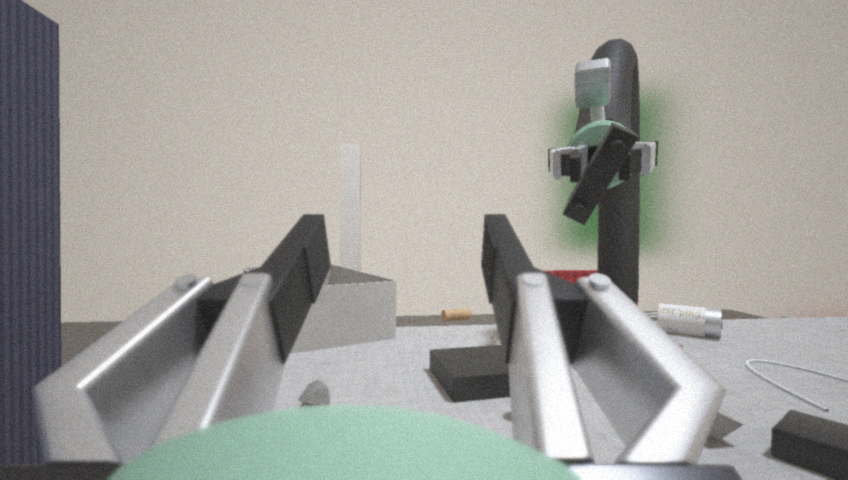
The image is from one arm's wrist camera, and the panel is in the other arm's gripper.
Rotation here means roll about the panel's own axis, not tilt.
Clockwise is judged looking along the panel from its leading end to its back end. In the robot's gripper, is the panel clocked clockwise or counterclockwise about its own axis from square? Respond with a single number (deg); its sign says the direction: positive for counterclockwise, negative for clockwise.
-29
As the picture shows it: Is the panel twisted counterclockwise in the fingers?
No
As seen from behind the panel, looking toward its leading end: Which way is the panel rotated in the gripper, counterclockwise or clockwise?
Counterclockwise
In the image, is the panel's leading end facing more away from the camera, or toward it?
Toward
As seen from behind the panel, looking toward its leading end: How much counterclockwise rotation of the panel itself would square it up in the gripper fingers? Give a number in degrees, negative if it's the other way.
-29
